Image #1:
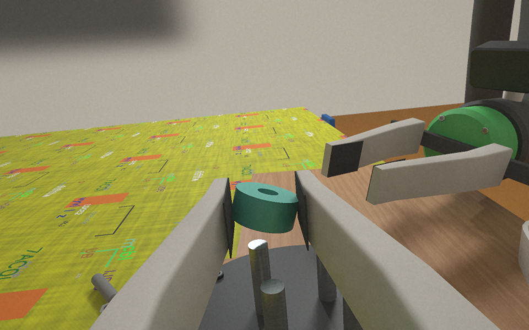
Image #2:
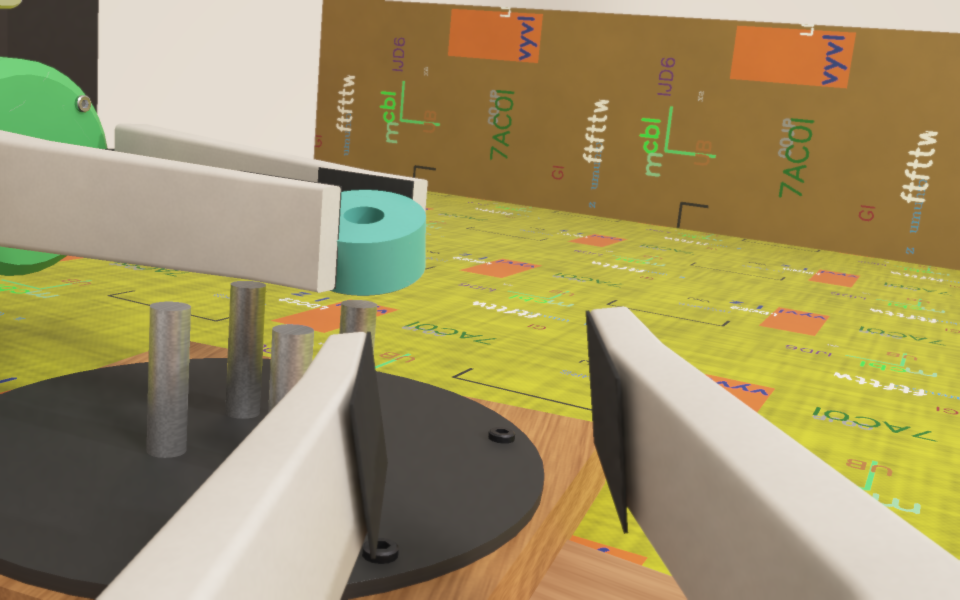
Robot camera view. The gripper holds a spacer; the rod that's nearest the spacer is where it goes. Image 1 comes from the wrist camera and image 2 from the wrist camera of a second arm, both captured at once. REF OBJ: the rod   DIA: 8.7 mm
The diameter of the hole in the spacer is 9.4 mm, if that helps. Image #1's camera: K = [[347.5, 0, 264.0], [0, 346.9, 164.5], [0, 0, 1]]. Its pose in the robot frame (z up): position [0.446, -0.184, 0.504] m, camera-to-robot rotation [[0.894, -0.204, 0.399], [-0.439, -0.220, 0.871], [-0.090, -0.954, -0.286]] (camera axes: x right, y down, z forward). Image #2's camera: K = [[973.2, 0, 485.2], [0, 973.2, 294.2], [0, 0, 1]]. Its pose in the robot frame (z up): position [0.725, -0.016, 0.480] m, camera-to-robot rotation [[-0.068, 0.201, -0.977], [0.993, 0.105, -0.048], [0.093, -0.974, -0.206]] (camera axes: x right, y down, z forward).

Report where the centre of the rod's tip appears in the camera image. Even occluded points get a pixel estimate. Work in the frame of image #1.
(257, 244)
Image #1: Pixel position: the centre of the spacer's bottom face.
(261, 220)
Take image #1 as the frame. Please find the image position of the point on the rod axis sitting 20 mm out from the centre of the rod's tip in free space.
(253, 202)
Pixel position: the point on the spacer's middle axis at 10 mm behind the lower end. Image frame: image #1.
(266, 199)
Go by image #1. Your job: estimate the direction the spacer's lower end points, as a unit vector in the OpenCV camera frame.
[-0.20, 0.96, 0.17]
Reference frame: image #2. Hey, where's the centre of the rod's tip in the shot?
(359, 303)
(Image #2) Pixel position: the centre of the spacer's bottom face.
(365, 266)
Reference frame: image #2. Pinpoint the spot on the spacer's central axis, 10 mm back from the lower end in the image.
(364, 228)
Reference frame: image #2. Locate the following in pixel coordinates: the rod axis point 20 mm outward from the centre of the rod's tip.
(364, 221)
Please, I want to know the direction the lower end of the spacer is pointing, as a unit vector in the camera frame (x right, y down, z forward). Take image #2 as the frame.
[-0.04, 0.87, 0.50]
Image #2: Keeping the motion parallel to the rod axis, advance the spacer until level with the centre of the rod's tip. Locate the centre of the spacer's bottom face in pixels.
(362, 307)
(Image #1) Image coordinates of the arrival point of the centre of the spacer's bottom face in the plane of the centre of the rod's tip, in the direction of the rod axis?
(263, 240)
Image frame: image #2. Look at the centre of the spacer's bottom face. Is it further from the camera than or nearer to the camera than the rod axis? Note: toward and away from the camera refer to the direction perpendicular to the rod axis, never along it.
nearer
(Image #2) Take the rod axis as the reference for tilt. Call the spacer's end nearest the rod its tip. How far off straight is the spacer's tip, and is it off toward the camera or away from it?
17°, away from the camera
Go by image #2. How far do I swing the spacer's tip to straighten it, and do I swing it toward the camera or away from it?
17°, toward the camera
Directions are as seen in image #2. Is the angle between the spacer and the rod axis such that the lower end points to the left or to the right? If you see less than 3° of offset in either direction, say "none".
right
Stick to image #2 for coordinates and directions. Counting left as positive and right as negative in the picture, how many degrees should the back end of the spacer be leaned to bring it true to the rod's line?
-5°
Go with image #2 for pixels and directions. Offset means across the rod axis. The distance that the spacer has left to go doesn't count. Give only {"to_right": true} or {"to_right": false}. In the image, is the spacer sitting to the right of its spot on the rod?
{"to_right": true}
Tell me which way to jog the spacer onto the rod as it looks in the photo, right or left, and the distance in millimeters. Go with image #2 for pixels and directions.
Left, 0.8 millimeters
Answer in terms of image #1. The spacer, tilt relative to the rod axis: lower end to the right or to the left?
left
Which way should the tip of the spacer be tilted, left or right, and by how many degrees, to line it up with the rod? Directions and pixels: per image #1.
Right, 17 degrees
